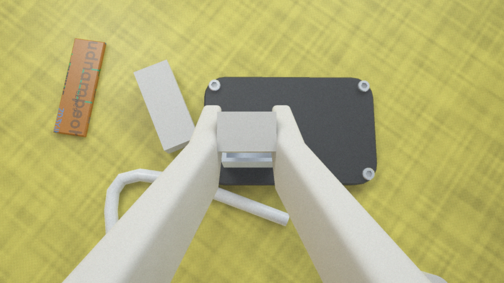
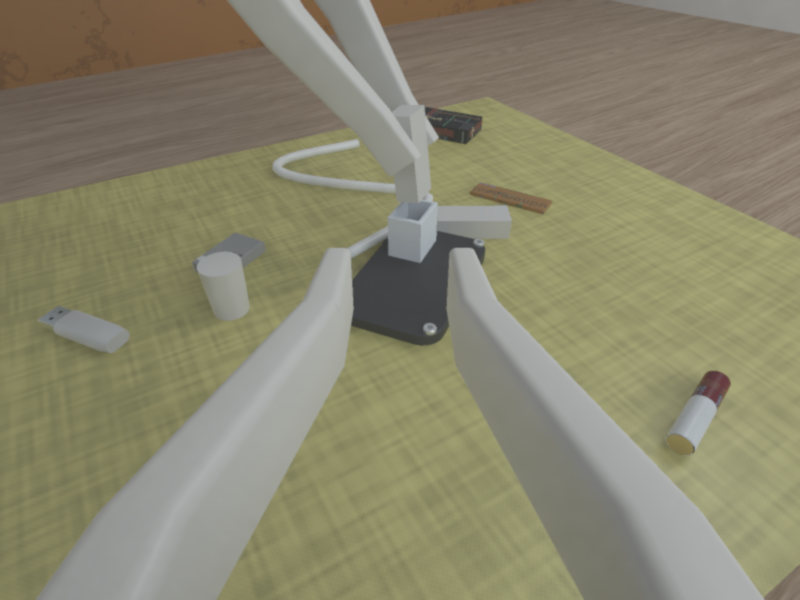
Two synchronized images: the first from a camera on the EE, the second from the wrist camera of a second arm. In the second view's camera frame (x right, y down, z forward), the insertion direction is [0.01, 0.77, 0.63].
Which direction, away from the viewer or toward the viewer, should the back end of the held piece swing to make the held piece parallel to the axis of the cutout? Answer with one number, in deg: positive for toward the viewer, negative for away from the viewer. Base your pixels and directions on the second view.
4
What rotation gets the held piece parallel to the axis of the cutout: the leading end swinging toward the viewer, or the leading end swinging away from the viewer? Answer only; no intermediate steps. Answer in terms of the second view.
Away
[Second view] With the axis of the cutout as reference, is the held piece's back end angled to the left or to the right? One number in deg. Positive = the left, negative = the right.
6
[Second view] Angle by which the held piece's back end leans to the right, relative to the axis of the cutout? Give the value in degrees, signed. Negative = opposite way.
-6
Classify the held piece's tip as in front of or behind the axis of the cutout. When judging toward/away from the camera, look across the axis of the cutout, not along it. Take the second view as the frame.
Behind
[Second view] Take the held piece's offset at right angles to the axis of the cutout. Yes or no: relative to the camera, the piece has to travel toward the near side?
Yes
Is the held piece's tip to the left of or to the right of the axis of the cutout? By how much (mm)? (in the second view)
0.5 mm right
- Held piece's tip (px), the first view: (246, 138)
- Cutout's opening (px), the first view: (249, 141)
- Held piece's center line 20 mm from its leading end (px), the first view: (246, 135)
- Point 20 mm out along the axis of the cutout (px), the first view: (251, 133)
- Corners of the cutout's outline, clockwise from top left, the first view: (226, 124), (272, 125), (273, 157), (226, 157)
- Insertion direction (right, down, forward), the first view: [-0.02, 0.16, 0.99]
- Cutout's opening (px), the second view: (413, 209)
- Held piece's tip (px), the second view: (414, 194)
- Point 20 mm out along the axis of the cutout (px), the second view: (413, 175)
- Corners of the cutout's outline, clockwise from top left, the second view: (407, 198), (432, 203), (418, 221), (392, 215)
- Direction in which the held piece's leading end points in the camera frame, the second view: [0.11, 0.81, 0.58]
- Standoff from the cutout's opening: 8.0 mm
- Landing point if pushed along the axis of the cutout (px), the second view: (414, 208)
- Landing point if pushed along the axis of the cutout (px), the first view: (246, 141)
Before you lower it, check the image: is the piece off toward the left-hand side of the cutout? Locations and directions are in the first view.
Yes
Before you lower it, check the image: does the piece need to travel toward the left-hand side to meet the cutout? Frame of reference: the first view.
No
